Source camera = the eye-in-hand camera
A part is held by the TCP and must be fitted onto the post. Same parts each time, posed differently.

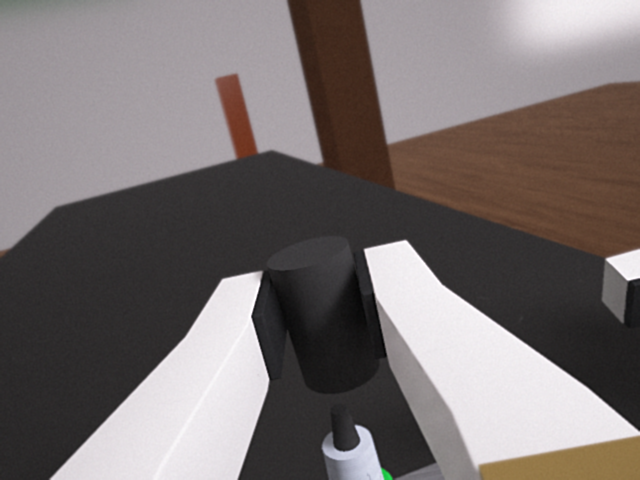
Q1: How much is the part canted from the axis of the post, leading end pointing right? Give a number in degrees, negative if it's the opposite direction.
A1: 3
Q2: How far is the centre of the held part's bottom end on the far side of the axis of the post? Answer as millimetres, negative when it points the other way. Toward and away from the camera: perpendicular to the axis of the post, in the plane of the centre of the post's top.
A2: -0.9
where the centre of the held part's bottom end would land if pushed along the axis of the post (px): (351, 408)

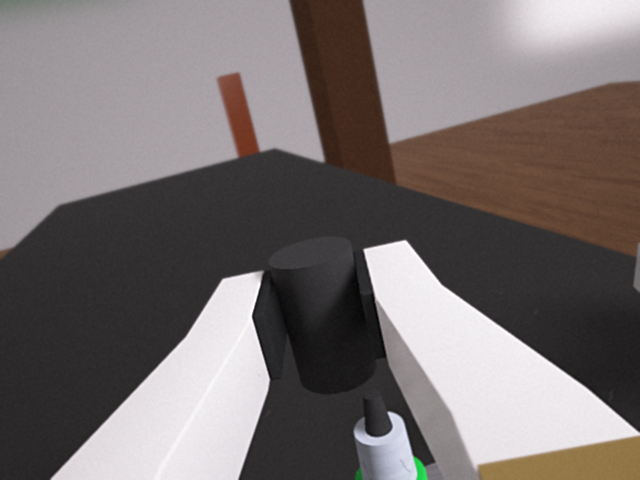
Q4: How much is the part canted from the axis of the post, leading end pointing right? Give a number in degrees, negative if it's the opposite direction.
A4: 0
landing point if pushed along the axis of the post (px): (345, 399)

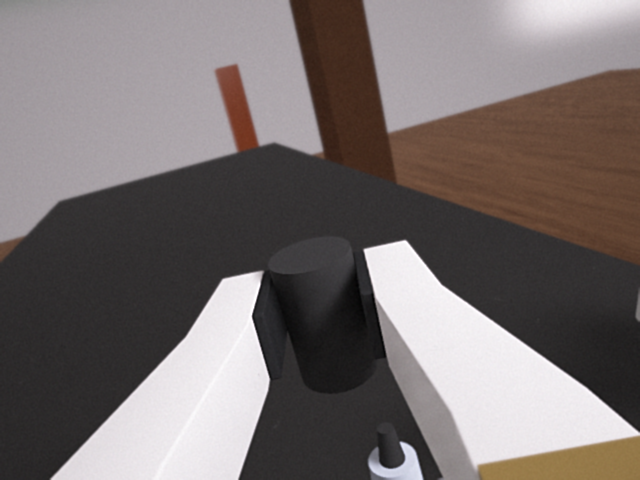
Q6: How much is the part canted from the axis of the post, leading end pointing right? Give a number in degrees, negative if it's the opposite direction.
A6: 1
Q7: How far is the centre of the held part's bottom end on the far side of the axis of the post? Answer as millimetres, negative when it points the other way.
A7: -0.5
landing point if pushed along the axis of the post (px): (356, 436)

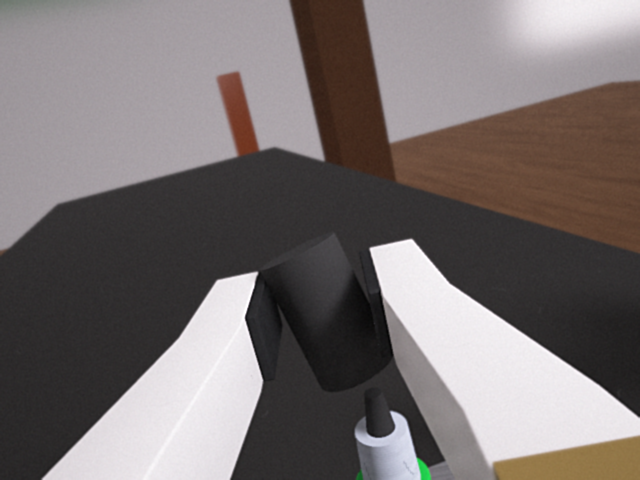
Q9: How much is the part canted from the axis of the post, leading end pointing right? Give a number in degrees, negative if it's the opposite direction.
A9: 14
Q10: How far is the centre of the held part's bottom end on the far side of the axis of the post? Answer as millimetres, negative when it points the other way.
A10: 1.4
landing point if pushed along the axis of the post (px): (362, 391)

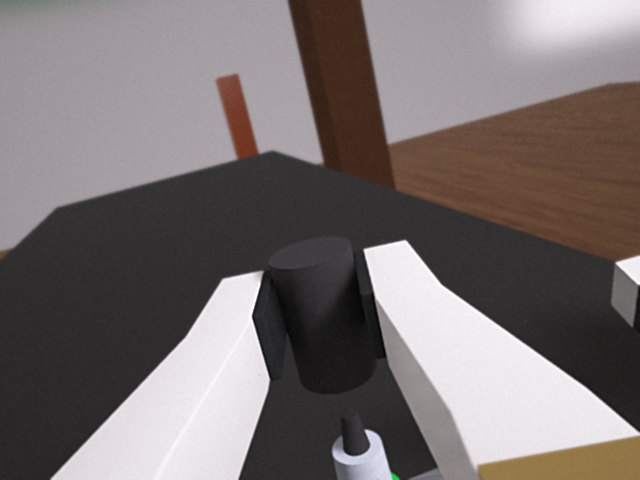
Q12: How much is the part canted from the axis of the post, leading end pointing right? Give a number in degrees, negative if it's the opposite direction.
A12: 0
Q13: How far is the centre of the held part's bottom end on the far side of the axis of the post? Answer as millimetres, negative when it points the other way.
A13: 0.0
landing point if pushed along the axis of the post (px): (348, 413)
